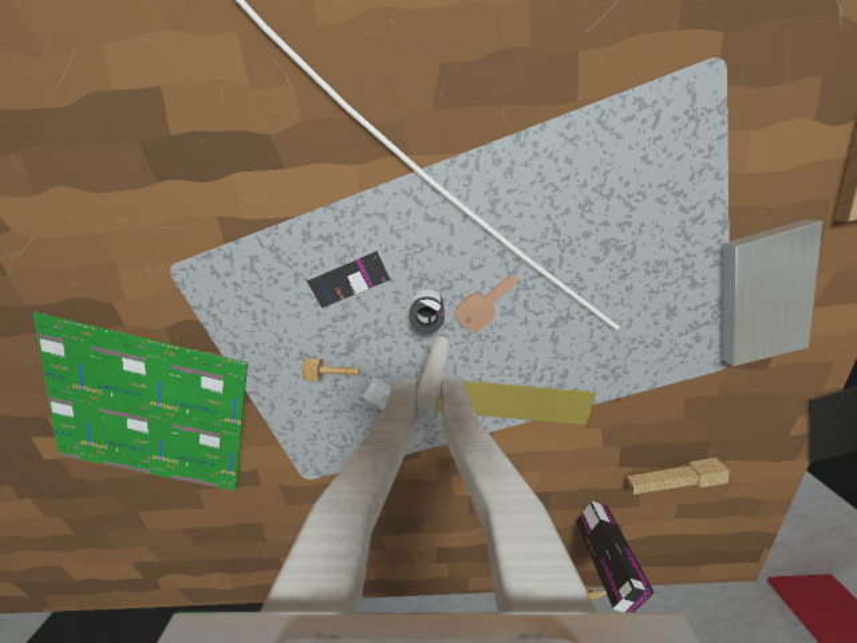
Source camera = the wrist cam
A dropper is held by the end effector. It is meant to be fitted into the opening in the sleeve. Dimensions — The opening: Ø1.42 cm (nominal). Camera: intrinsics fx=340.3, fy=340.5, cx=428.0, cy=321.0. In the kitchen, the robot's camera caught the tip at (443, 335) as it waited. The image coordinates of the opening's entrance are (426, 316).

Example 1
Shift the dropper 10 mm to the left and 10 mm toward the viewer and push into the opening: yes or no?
No. Swing the dropper's back end 6° to the right and 8° away from the viewer, pivoting on its tip. Then make that move, and guide it straight in.
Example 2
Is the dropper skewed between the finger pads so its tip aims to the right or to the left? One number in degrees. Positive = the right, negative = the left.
7
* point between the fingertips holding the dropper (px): (428, 388)
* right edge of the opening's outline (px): (437, 316)
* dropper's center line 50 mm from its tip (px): (435, 365)
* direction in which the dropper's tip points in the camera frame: [0.12, -0.26, 0.96]
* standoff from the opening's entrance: 8 mm
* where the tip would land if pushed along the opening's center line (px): (443, 330)
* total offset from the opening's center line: 14 mm
